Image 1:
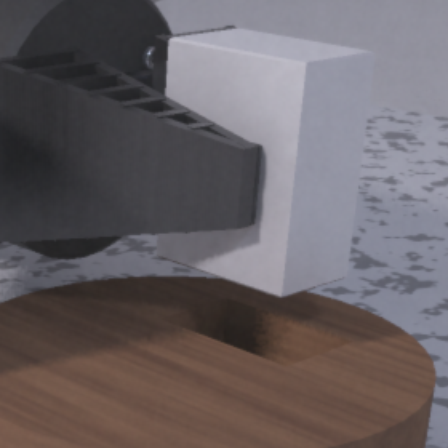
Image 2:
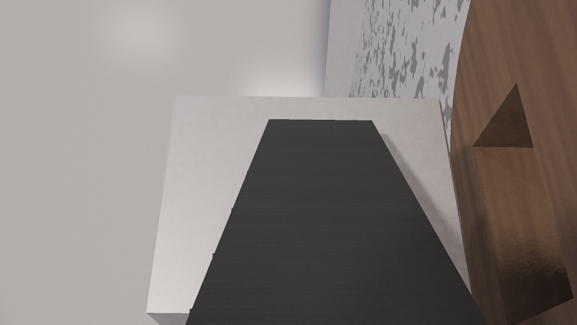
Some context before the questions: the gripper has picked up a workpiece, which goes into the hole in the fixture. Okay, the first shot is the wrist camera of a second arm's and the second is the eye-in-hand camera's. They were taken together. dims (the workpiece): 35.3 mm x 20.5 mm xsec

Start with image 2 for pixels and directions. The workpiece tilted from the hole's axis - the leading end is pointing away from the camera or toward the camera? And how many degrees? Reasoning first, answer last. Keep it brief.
If it were straight, the workpiece would be seen about 72° from end-on
It's seen about 73° from end-on
Its back end leans 73 - 72 = 1° away from the camera, so its leading end points toward the camera
Answer: Toward, 1 deg

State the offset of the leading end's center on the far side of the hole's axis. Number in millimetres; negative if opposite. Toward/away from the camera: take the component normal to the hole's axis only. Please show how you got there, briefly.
Image 2: leading end at (439, 220), hole at (512, 206)
Image 1: leading end at (249, 268), hole at (254, 330)
Let g be the gap along the axis, d the offset away from image 2's camera, and s the offset downward in image 2
s ≈ 2.7 mm
In image 2 it looks 11.2 mm out along the axis: 0.9 g + 0.43 d - 0.01 s = 11.2
In image 1 it looks -2.2 mm across the axis (right is positive): 0.89 d - 0.45 s = -2.2
Solving: g = 13.0 mm, d = -1.1 mm
Answer: -1.1

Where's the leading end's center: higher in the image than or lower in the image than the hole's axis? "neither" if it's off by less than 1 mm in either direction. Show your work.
Leading end at (439, 220), hole at (512, 206)
Gap along the axis ≈ 13.0 mm
Pushed straight in, it lands at (515, 222)
Its miss has a component of 15.8 px down in the image
Scale that way ≈ 5.94 px/mm
Offset = 15.8 / 5.94 = 2.7 mm
Answer: Lower

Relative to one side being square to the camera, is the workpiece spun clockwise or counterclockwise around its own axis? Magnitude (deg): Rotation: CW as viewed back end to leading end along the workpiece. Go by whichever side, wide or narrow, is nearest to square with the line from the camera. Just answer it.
Counterclockwise, 22 deg
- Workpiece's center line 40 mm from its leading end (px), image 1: (268, 68)
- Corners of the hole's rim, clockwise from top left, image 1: (159, 319), (226, 297), (353, 341), (286, 366)
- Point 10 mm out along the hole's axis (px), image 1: (258, 285)
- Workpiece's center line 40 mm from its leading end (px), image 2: (200, 218)
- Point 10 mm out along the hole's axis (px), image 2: (454, 205)
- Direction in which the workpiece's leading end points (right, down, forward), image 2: [1.00, 0.01, 0.01]
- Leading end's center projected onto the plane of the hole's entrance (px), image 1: (244, 326)
